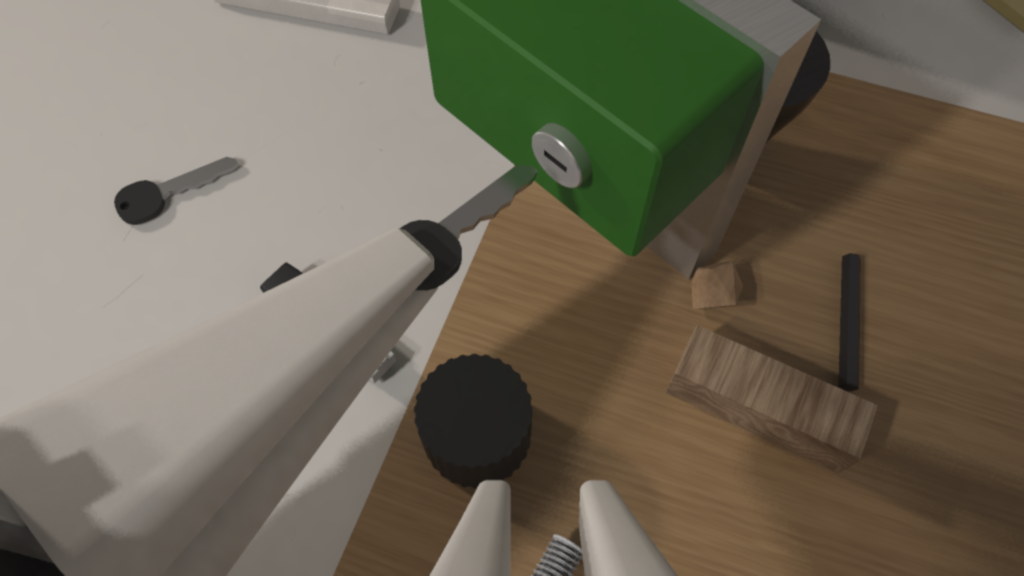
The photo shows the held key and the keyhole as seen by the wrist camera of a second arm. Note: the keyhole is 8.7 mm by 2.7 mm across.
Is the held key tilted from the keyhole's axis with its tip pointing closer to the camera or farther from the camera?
Farther
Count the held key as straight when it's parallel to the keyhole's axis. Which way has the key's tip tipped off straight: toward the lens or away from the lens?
Away from the lens, by 8.3°.
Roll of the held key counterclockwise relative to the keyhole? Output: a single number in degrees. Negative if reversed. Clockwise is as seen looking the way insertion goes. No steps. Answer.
0.0
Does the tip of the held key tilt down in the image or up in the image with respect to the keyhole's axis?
Down
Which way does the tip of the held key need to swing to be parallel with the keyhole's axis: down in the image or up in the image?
Up
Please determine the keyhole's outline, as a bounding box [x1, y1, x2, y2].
[543, 149, 567, 173]
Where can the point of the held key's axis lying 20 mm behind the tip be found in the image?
(483, 208)
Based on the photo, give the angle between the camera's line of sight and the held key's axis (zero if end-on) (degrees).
56.9
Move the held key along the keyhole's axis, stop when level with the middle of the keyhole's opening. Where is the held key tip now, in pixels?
(549, 156)
